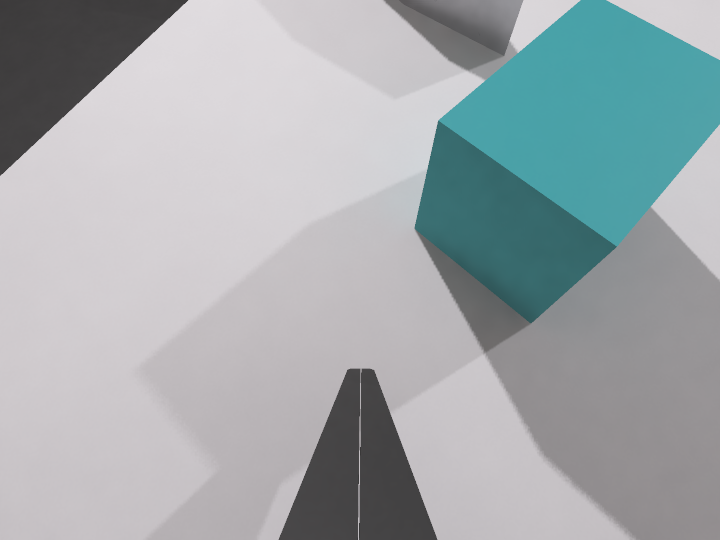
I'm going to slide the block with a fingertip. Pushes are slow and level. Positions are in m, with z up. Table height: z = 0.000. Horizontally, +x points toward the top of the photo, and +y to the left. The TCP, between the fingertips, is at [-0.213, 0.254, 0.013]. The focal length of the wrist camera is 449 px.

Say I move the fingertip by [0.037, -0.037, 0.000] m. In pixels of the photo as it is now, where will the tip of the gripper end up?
[498, 237]

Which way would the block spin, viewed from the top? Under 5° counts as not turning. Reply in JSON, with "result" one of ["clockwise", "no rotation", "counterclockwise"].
{"result": "no rotation"}

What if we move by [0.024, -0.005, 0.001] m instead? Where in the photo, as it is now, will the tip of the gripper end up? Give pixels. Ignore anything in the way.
[381, 278]
